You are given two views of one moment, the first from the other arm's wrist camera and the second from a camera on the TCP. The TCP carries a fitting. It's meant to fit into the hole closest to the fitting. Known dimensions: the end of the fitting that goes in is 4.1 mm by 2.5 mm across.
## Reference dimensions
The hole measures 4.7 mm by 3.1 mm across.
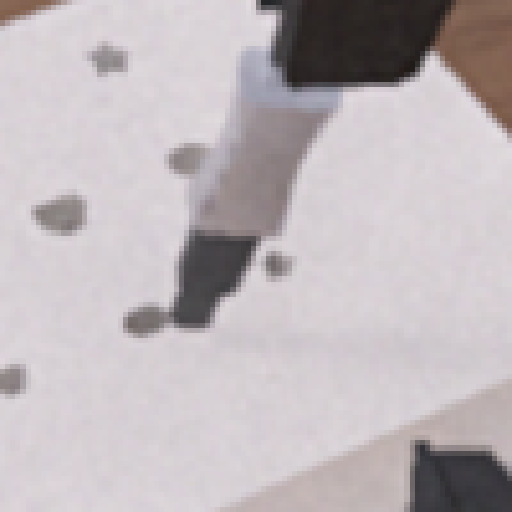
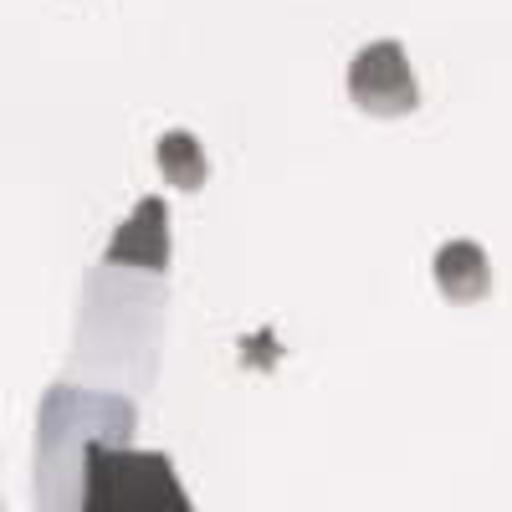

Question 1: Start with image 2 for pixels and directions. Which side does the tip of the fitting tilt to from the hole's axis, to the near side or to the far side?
Near side

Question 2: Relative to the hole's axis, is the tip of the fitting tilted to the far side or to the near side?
Near side

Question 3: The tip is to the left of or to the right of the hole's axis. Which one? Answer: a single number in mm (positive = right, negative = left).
-2.6

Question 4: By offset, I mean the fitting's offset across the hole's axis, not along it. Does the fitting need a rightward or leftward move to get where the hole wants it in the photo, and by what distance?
Rightward, 2.6 mm

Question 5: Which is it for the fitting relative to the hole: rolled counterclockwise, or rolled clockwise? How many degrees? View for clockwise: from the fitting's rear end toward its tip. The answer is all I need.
29° clockwise

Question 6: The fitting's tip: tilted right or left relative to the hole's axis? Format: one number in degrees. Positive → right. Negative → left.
8

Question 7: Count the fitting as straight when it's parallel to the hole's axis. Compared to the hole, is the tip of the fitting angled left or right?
Right.

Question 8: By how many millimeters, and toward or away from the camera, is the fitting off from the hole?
3.0 mm away from the camera.

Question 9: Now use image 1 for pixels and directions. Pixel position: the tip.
[190, 318]

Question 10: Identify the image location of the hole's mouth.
[146, 320]

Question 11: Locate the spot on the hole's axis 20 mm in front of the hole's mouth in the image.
[177, 172]

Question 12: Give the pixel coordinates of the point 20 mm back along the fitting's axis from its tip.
[242, 193]

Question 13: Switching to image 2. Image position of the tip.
[150, 222]

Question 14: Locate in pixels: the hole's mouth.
[182, 162]

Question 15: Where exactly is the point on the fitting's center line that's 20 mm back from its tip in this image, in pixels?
[115, 341]

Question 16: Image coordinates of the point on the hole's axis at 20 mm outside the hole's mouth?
[195, 260]

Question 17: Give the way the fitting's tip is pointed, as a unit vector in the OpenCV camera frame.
[0.14, -0.47, 0.87]

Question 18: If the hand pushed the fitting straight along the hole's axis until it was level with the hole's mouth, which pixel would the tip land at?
[149, 209]

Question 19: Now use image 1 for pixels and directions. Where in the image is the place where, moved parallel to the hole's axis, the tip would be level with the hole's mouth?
[185, 337]
